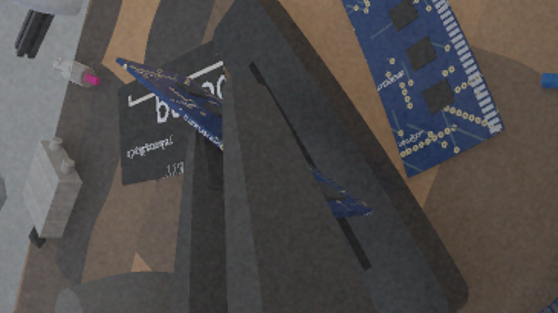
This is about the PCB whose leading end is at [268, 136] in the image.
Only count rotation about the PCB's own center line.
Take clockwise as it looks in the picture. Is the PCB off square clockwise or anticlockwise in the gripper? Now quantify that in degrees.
Anticlockwise, 21 deg
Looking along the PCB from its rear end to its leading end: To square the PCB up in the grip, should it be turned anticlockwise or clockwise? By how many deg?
Clockwise, 21 deg
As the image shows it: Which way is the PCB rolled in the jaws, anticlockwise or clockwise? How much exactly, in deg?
Anticlockwise, 21 deg
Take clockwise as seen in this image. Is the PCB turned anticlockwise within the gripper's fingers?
Yes
